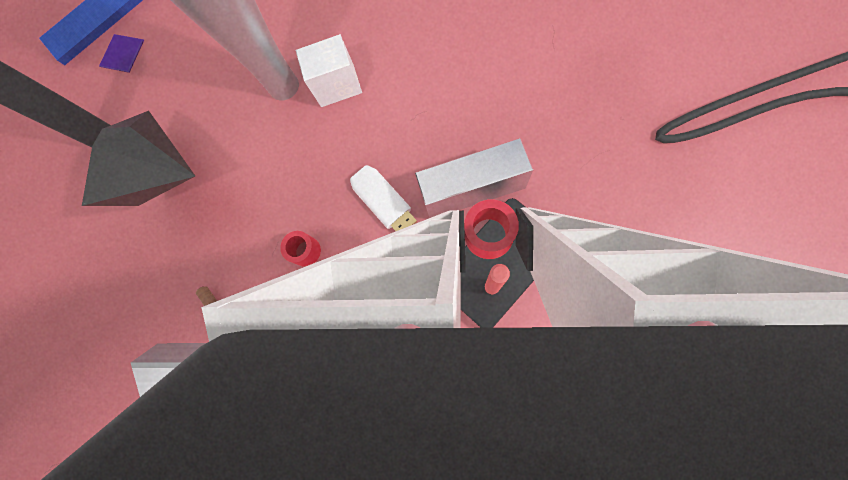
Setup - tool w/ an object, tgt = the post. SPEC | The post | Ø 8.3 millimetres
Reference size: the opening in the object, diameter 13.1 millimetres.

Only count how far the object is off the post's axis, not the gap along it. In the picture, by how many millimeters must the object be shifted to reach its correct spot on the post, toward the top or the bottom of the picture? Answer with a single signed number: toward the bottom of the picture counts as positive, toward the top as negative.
+13 mm
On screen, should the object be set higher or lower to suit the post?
lower
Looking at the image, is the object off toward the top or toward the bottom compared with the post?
It's off toward the top of the image.
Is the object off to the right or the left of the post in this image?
The left
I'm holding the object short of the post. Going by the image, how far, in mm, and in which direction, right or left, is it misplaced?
5 mm, left
